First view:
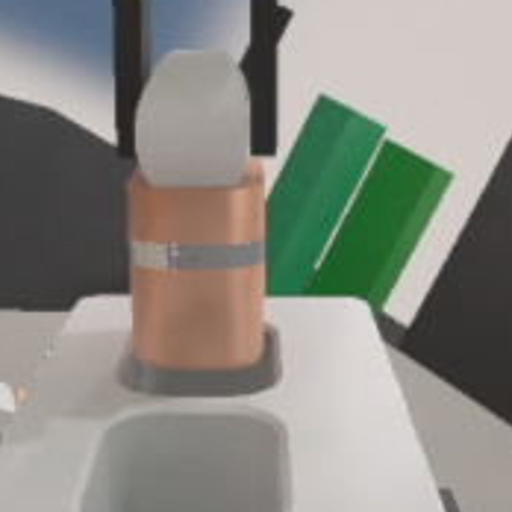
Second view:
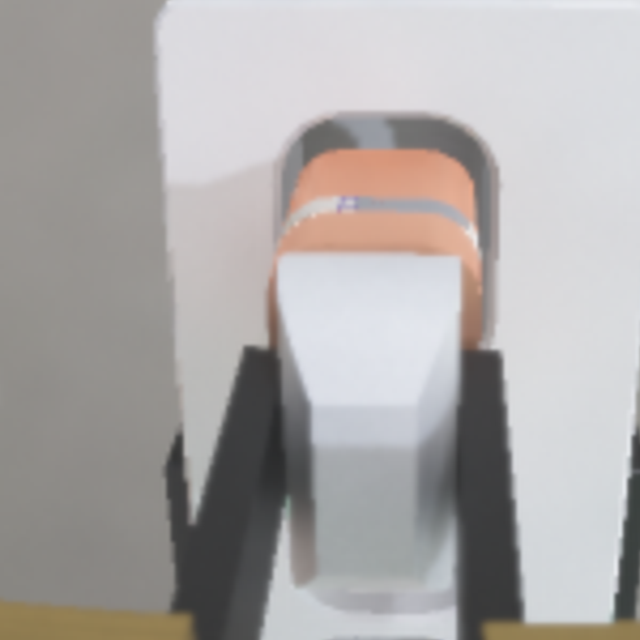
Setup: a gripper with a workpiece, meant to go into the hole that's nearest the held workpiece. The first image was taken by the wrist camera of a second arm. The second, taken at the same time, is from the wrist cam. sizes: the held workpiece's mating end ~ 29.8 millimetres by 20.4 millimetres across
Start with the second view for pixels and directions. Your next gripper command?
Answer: It's lined up and straight, so guide it straight in.
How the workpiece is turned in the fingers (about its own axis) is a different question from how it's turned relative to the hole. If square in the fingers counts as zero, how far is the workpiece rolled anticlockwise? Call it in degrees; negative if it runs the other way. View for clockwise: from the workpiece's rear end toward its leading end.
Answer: 0
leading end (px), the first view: (201, 336)
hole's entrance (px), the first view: (201, 352)
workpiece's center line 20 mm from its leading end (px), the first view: (199, 218)
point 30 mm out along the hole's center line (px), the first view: (199, 174)
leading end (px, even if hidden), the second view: (385, 266)
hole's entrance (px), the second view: (386, 256)
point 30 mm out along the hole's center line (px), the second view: (374, 382)
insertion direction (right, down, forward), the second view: [0.04, -0.32, 0.95]
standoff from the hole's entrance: 2.8 mm
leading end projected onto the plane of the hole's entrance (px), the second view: (386, 256)
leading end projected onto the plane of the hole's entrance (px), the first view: (201, 352)
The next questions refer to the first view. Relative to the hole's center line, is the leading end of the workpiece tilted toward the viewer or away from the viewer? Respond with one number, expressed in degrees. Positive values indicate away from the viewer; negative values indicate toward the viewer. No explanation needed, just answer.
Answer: 0
